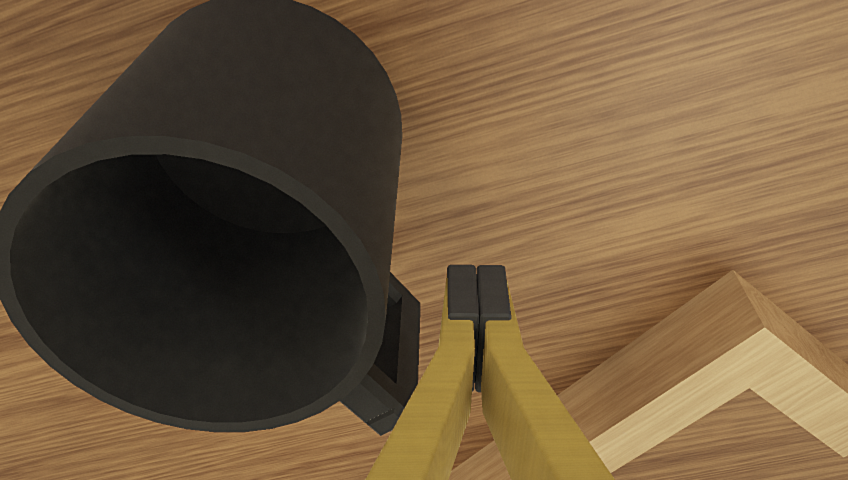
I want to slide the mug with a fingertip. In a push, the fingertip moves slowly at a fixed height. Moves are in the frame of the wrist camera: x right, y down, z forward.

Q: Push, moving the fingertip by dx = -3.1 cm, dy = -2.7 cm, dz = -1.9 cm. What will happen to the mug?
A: It slides, and turns counterclockwise by about 30° (seen from above).

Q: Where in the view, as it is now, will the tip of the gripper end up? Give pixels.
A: (330, 179)

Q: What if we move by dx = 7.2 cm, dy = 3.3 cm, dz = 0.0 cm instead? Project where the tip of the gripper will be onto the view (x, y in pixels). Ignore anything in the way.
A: (781, 445)

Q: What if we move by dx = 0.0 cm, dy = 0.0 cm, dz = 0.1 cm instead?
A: (473, 303)
